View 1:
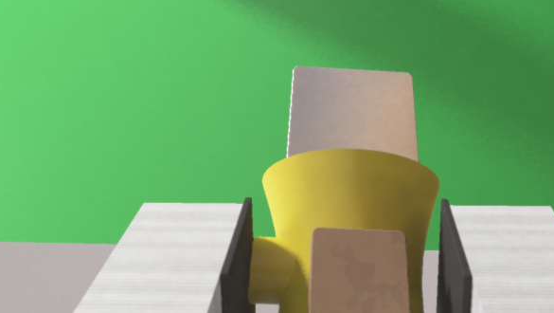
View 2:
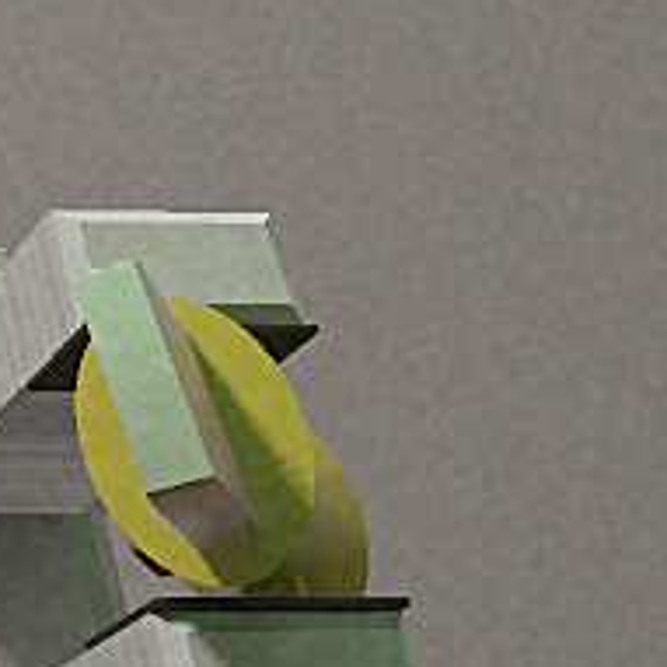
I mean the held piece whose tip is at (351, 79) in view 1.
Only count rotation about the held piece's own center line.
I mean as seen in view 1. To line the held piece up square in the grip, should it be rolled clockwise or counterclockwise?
counterclockwise
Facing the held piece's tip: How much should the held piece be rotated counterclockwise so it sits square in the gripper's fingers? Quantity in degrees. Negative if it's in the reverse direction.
-5
